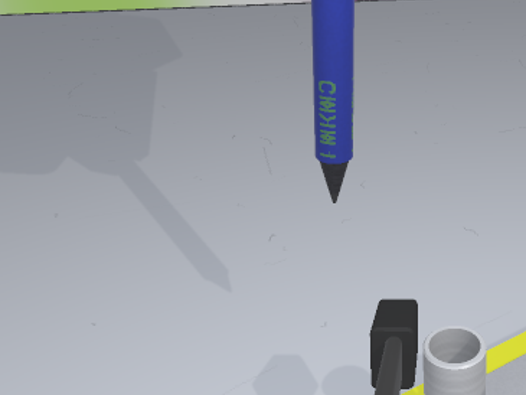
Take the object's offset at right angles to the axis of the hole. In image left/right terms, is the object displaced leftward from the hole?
Yes
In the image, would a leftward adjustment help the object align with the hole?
No
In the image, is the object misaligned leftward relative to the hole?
Yes
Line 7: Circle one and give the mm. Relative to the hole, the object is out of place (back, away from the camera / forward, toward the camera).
Back, away from the camera, 24.2 mm
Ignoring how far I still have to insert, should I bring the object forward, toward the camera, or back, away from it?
I should bring it forward.
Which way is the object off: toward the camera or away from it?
Away from the camera, 24.2 mm.
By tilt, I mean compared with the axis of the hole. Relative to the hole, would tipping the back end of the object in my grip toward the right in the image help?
No
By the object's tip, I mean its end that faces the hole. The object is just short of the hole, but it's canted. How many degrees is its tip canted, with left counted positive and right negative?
+4.7°
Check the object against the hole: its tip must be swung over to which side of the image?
Right
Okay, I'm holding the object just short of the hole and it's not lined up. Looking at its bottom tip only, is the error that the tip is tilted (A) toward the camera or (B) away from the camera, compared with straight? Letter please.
B
